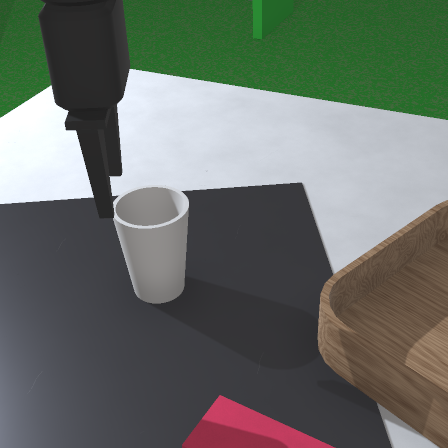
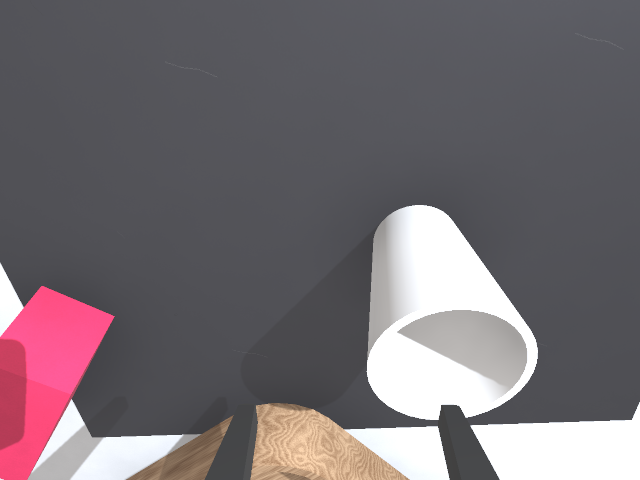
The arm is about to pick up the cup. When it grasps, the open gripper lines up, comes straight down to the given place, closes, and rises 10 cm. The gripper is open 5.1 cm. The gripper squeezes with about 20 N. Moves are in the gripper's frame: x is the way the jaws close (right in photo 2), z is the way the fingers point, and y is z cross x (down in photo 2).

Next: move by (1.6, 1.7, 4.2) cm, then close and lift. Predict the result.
It's held firmly, and lifts cleanly.
